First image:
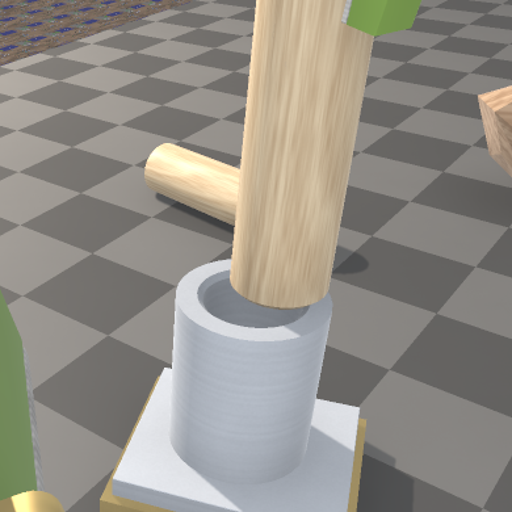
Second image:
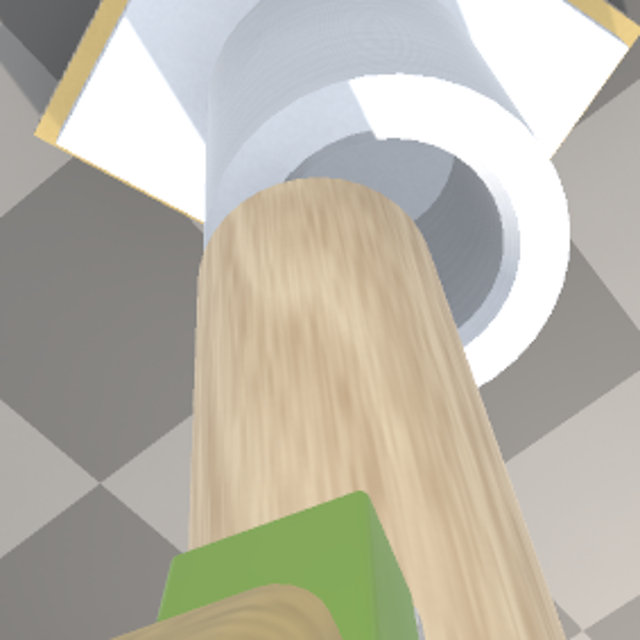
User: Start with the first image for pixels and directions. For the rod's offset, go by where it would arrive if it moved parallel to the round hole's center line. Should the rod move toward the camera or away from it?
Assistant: toward
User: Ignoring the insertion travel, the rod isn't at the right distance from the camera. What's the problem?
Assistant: It's too far from the camera.
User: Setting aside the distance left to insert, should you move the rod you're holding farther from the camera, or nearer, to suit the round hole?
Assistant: Nearer
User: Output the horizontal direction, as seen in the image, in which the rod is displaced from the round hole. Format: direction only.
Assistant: right
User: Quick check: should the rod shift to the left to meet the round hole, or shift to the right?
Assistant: It should shift to the left.
